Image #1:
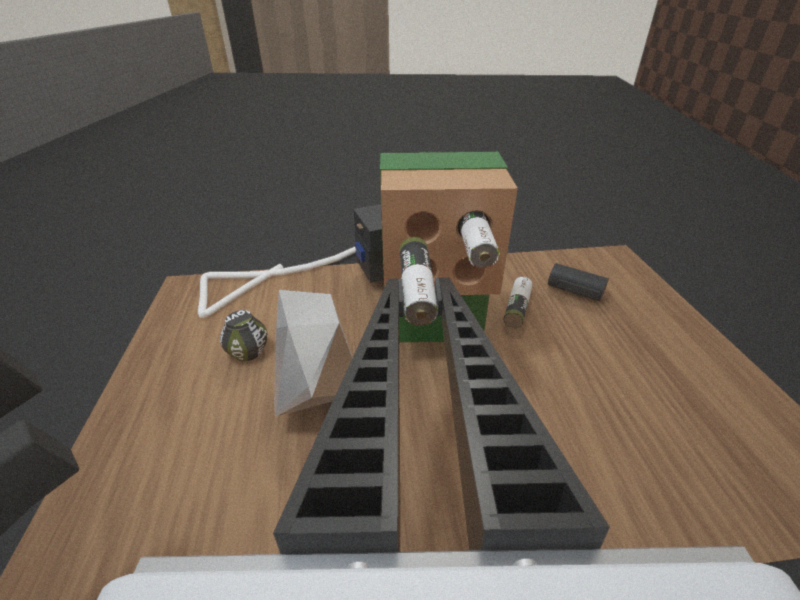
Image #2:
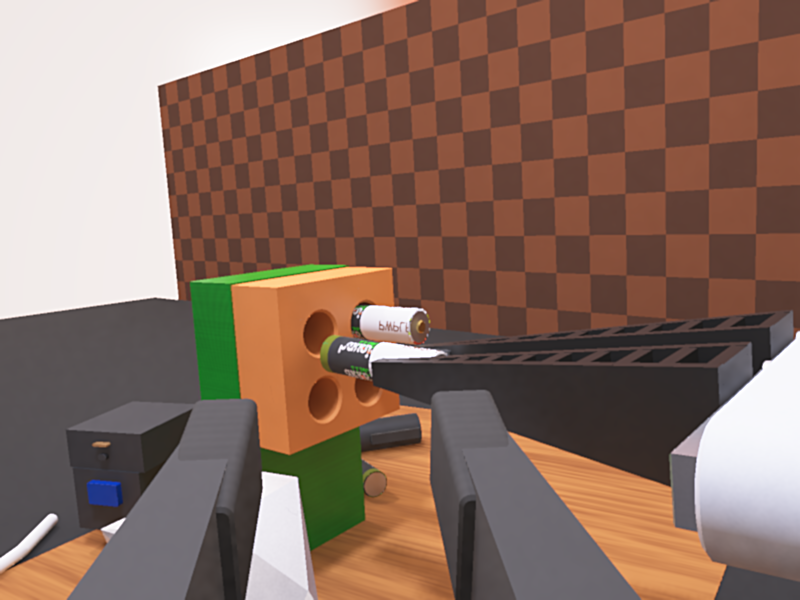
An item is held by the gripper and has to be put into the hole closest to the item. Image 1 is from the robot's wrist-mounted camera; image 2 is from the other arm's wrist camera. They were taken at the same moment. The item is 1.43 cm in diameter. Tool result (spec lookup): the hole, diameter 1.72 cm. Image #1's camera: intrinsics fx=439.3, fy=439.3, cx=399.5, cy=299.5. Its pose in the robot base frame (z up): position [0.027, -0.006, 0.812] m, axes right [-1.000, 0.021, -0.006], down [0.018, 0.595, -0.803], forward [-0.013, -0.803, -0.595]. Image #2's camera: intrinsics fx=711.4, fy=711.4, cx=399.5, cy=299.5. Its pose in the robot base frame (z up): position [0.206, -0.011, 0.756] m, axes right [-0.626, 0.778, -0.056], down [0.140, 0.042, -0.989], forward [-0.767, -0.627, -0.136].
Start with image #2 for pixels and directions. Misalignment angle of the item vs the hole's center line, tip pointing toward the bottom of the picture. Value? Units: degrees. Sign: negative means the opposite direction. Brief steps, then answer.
Tip at (332, 353)
10 mm back along its center line: (351, 357)
If it were straight, that would be at (351, 355)
The difference has a component of 1.0 px toward the bottom of the picture
At about 2.69 px/mm, that's 1.0 / 2.69 = 0.4 mm
Its tail end leans asin(0.4 / 10) = 2° that way, so its tip points toward the top of the picture
Final answer: -2

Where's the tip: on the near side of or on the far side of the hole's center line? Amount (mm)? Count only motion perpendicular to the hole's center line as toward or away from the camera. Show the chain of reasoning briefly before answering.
Image #2: tip at (332, 353), hole at (320, 333)
Image #1: tip at (413, 248), hole at (422, 228)
Let g be the gap along the axis, d the offset away from image #2's camera, and s the offset downward in image #2
s ≈ 7.2 mm
In image #2 it looks 5.1 mm out along the axis: 0.71 g + 0.71 d - 0.01 s = 5.1
In image #1 it looks -6.0 mm across the axis (right is positive): 0.92 d - 0.4 s = -6.0
Solving: g = 10.7 mm, d = -3.4 mm
Final answer: Near side, 3.4 mm

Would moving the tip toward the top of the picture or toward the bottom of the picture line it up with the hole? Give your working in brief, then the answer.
Tip at (332, 353), hole at (320, 333)
Gap along the axis ≈ 10.7 mm
Pushed straight in, it lands at (312, 351)
Its miss has a component of 18.4 px toward the bottom of the picture
Scale that way ≈ 2.55 px/mm
Offset = 18.4 / 2.55 = 7.2 mm
Final answer: Up
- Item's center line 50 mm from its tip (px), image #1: (421, 313)
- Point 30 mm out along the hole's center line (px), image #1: (426, 258)
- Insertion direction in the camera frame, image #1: [-0.02, -0.60, 0.80]
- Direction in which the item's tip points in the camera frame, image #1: [-0.04, -0.63, 0.78]
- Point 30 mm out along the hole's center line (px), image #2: (378, 339)
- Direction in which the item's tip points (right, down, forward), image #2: [-0.79, -0.08, 0.61]
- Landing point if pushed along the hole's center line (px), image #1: (412, 238)

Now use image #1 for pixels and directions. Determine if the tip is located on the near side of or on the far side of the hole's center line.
Far side

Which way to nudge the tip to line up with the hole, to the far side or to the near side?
Near side
